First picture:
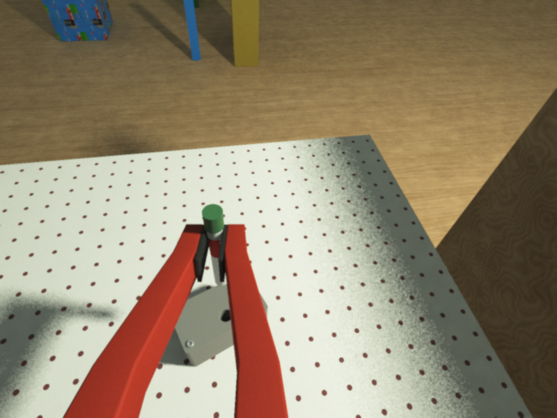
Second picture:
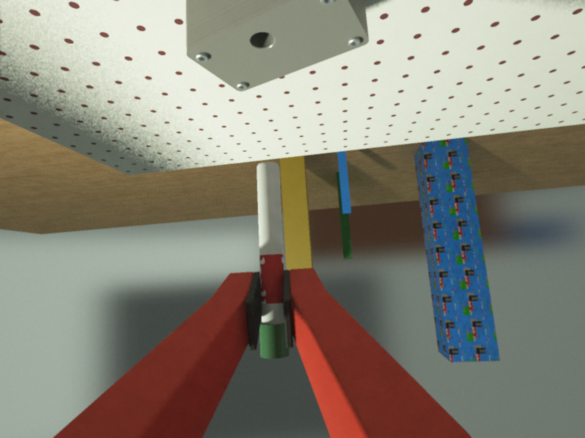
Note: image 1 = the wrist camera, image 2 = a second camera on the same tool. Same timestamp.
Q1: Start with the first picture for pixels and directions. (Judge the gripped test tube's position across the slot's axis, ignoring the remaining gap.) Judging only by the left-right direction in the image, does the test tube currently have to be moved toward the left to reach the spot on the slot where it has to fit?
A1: Yes

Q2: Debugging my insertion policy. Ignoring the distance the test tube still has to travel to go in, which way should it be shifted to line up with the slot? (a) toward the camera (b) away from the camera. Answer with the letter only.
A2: a
